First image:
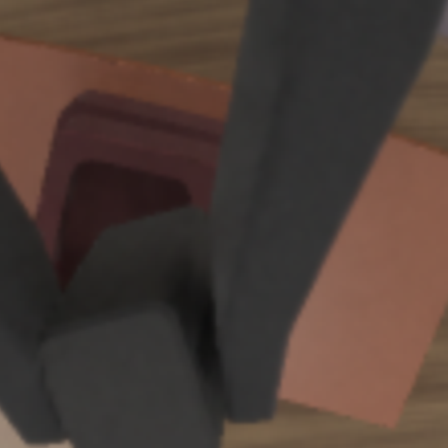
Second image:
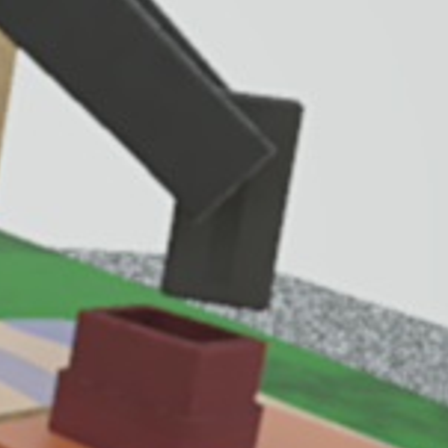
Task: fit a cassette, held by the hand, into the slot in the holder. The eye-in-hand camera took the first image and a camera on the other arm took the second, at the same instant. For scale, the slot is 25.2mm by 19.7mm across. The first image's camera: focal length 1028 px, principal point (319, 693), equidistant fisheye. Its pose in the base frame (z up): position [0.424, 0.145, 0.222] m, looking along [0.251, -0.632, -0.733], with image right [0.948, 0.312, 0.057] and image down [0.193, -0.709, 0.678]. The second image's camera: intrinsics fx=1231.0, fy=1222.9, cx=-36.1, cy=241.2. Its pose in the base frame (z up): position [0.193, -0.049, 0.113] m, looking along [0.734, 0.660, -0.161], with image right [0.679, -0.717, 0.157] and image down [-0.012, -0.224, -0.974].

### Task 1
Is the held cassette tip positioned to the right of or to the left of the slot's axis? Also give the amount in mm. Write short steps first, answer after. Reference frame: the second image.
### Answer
Tip at (213, 296), slot at (172, 324)
Gap along the axis ≈ 6.5 mm
Pushed straight in, it lands at (208, 325)
Its miss has a component of 34.8 px right
Scale that way ≈ 4.68 px/mm
Offset = 34.8 / 4.68 = 7.4 mm
Answer: 7.4 mm right
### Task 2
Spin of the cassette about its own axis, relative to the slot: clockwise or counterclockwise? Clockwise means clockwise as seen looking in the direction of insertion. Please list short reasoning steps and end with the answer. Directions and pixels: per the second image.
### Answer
Across its tip, its midline runs from (164, 288) to (263, 305)
Matched to the slot, that would run from (172, 284) to (256, 309)
So it's rolled about 31° counterclockwise
Answer: counterclockwise
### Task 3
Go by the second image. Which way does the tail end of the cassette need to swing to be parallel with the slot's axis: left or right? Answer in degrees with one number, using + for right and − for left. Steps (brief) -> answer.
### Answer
Tip at (213, 296)
30 mm back along its center line: (236, 162)
If it were straight, that would be at (240, 162)
The difference has a component of 3.5 px left
At about 4.76 px/mm, that's 3.5 / 4.76 = 0.7 mm
Its tail end leans asin(0.7 / 30) = 1° that way, so its tip points right
Answer: 1
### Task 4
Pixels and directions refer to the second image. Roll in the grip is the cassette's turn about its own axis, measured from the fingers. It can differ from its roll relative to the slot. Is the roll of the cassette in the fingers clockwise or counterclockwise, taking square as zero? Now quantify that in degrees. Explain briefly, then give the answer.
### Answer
Across its tip, its midline runs from (164, 288) to (263, 305)
Square in the fingers, that would run from (165, 286) to (262, 307)
So it's rolled about 11° counterclockwise
Answer: 11° counterclockwise
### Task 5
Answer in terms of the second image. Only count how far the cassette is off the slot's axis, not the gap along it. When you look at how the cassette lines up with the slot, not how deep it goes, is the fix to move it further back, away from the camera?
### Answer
No
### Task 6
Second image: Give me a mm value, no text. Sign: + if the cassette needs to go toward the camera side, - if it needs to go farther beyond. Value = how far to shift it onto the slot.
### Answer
7.4
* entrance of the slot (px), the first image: (116, 240)
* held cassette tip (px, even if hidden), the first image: (170, 282)
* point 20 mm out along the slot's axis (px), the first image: (100, 281)
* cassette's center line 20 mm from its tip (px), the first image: (153, 328)
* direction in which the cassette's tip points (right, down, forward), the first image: [-0.01, -0.67, 0.74]
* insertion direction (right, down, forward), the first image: [-0.06, -0.68, 0.73]
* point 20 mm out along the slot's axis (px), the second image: (189, 234)
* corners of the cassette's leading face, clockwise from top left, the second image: (166, 281), (263, 297), (264, 313), (162, 296)
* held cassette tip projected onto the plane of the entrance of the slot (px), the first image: (173, 269)
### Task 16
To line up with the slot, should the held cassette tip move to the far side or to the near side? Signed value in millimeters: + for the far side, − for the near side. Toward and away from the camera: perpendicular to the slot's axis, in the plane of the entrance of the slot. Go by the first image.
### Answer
-2.3
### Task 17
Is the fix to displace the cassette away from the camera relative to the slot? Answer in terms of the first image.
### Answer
No
